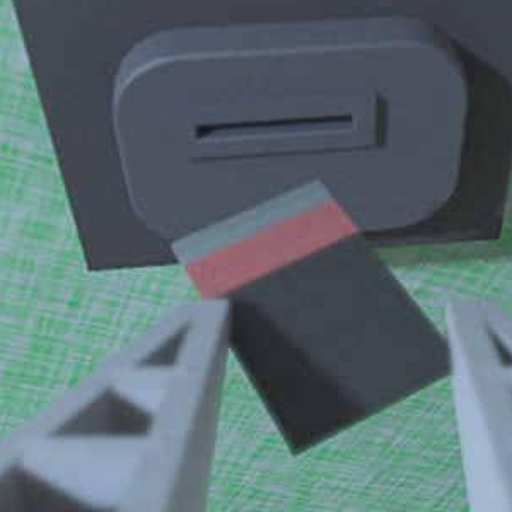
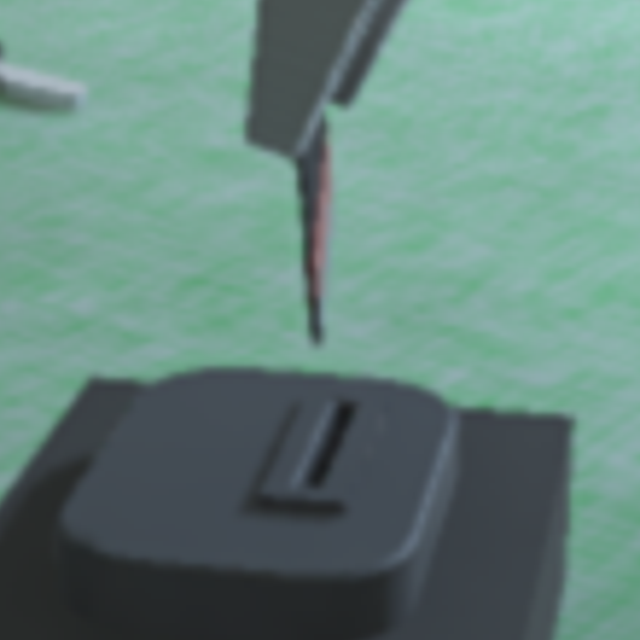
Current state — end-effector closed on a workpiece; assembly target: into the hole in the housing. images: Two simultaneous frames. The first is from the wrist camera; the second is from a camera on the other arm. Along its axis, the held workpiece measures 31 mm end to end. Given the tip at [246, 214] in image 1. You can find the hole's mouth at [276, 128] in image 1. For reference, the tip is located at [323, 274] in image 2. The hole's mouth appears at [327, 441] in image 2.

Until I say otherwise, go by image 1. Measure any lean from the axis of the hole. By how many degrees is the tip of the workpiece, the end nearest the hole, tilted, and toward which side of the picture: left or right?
22° to the left
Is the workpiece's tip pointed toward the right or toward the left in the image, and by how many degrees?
Toward the left, 22°
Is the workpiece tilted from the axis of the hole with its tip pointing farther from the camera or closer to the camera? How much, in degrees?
2 degrees closer
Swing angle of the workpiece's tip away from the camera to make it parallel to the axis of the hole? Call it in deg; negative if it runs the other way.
2
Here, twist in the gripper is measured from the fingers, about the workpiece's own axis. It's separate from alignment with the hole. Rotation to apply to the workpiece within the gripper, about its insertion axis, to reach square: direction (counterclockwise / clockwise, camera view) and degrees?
clockwise, 5°
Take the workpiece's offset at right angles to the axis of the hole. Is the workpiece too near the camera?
No
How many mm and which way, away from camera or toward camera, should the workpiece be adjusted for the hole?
1.4 mm toward the camera.
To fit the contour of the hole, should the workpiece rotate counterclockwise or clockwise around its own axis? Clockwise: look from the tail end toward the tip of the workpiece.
clockwise
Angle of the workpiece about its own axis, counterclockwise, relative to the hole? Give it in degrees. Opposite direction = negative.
6
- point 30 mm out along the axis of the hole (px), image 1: [294, 298]
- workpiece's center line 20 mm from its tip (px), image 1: [326, 329]
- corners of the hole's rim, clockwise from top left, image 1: [196, 126], [354, 116], [353, 130], [198, 140]
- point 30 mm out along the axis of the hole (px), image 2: [333, 125]
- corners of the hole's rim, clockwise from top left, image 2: [334, 400], [357, 402], [319, 486], [295, 484]
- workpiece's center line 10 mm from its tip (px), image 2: [315, 189]
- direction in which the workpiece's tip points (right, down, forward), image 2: [0.07, 0.75, 0.66]
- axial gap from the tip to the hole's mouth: 14.6 mm
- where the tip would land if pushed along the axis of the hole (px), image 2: [321, 422]
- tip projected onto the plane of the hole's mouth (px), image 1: [242, 139]
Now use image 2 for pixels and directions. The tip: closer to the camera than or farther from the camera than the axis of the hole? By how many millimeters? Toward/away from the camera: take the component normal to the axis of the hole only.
4.6 mm farther
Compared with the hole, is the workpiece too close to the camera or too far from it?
Too far
